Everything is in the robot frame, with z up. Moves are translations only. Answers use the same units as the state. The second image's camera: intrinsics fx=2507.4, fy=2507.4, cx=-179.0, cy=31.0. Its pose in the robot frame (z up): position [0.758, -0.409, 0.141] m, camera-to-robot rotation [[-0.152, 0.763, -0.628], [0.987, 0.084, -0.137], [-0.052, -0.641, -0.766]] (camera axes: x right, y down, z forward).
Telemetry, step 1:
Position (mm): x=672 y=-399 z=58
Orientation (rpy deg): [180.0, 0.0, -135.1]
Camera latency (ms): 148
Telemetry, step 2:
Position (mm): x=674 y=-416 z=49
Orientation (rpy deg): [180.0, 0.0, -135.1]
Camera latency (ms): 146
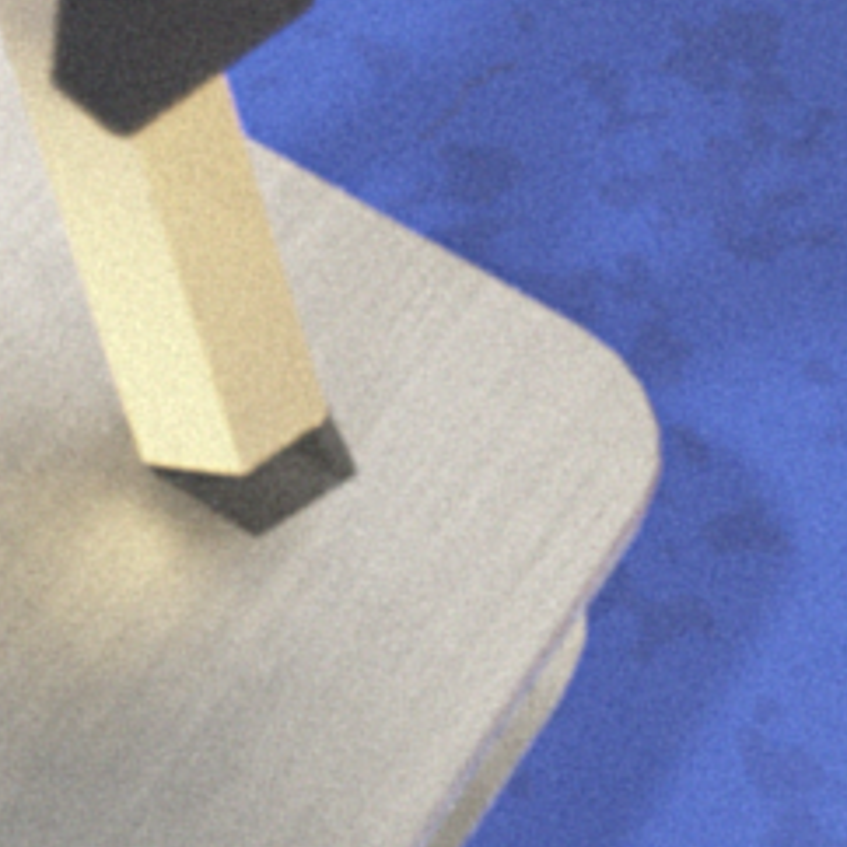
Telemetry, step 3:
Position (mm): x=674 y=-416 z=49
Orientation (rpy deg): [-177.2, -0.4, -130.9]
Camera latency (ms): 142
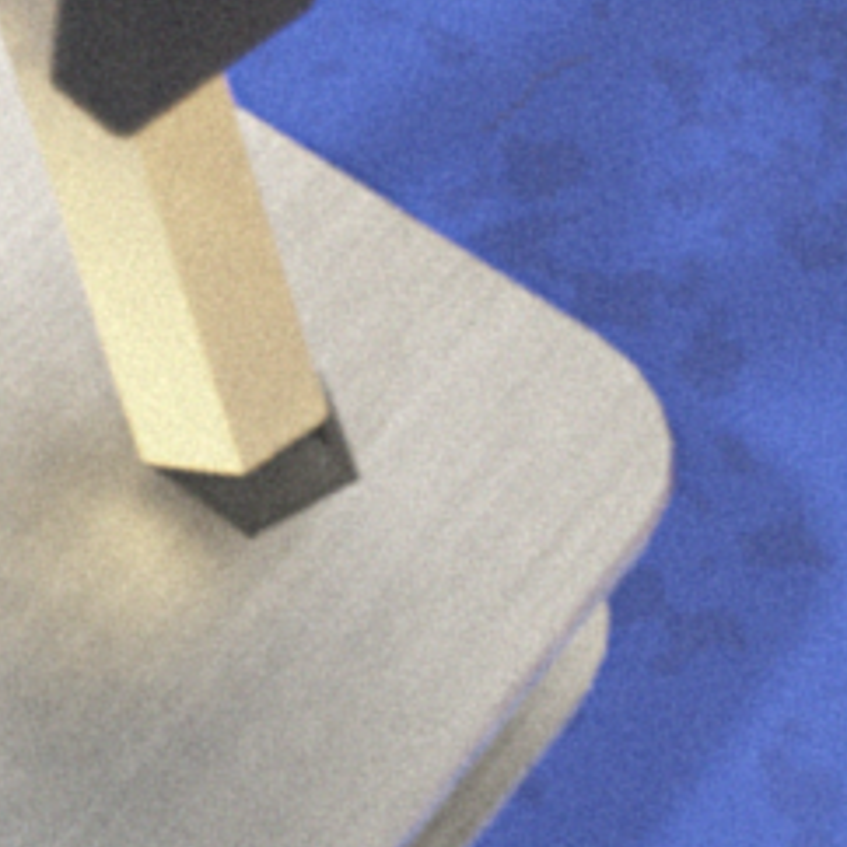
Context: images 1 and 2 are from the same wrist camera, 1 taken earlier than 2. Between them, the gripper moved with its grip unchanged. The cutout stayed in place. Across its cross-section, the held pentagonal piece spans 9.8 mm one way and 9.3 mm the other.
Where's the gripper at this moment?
x=674 y=-416 z=49
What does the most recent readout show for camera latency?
142 ms
